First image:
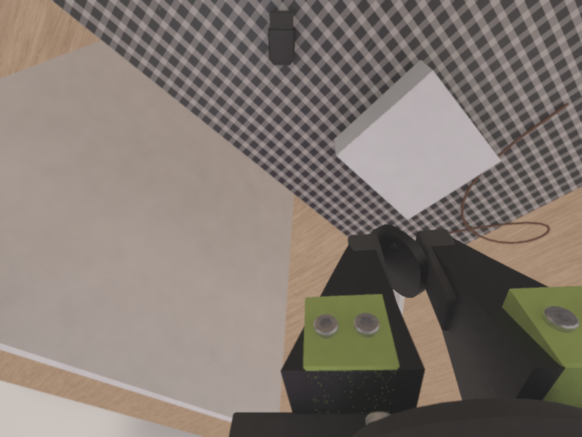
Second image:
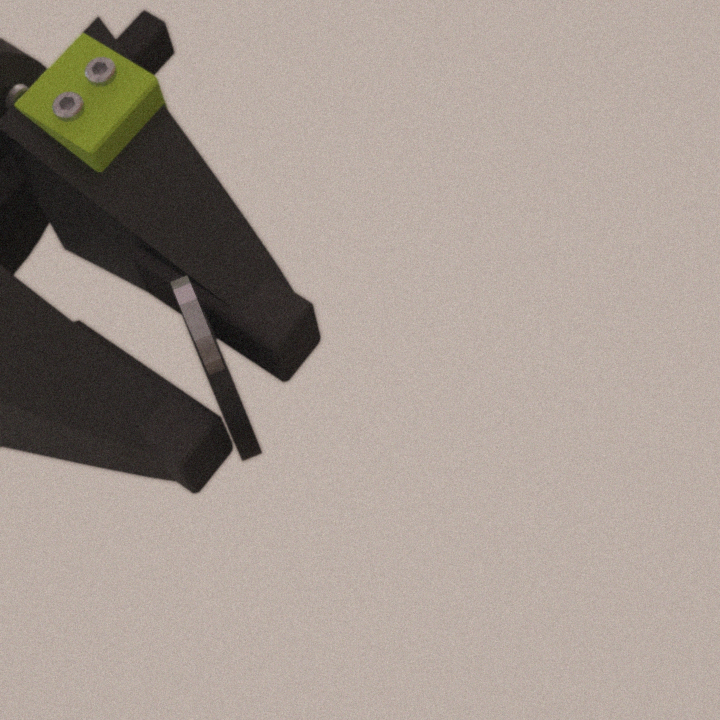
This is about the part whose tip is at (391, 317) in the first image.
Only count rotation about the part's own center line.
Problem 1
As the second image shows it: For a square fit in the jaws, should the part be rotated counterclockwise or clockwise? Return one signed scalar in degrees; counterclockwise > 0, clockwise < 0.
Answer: 31
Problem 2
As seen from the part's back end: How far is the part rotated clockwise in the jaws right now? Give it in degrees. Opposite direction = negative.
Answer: -31
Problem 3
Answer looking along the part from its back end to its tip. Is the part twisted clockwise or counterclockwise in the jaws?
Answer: Counterclockwise
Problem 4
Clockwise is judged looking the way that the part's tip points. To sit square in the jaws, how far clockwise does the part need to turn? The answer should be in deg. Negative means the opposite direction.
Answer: 31
